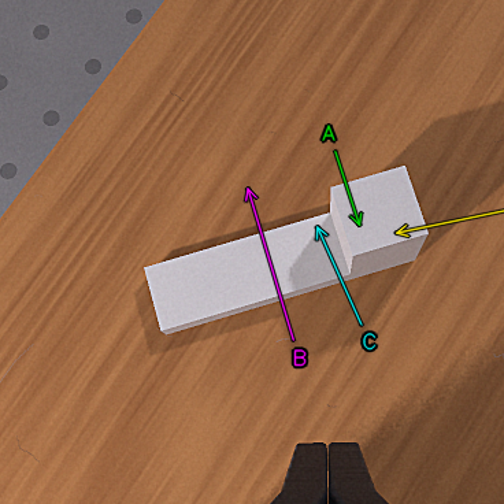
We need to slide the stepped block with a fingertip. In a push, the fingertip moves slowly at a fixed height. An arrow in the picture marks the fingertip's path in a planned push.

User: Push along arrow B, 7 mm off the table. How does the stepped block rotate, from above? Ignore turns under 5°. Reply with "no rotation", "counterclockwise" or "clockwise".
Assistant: clockwise
